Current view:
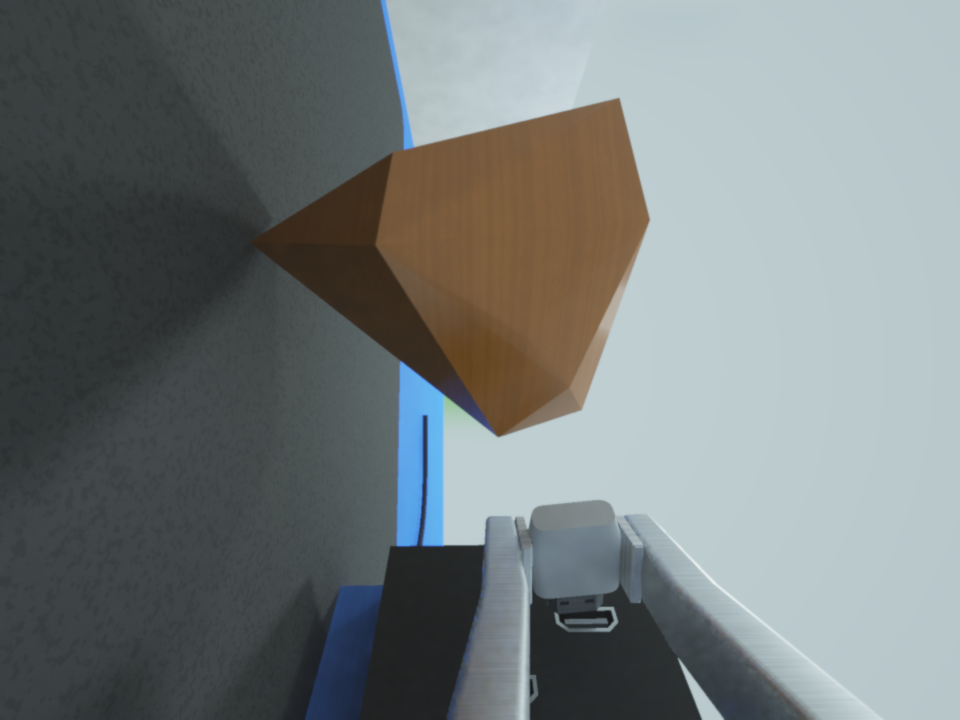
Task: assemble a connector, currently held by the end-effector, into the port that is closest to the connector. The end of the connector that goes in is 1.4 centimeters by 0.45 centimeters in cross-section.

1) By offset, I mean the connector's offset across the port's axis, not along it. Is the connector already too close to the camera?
Yes

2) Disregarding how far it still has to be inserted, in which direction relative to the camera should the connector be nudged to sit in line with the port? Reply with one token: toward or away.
away

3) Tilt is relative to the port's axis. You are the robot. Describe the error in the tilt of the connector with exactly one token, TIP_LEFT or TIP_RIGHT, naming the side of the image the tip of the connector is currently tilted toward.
TIP_RIGHT

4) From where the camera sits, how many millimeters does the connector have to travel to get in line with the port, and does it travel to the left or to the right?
3 mm, to the right

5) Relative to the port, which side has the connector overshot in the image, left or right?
Left

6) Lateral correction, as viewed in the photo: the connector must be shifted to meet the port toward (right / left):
Right

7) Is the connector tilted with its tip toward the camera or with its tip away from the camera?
It's tilted 3° with its tip away from the camera.

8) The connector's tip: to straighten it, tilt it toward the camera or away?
Toward, by 3°.
